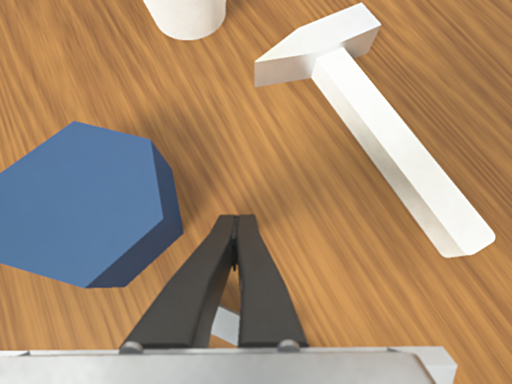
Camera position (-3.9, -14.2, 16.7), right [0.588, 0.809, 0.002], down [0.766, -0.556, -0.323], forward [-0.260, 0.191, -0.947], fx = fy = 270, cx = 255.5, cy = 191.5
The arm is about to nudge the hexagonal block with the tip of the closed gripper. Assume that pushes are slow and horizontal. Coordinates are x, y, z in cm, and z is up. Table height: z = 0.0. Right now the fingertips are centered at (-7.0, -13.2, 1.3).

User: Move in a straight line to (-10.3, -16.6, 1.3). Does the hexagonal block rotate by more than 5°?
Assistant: No

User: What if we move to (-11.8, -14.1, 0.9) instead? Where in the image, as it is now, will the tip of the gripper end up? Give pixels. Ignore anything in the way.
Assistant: (184, 176)

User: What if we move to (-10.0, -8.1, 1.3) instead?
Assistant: (277, 143)
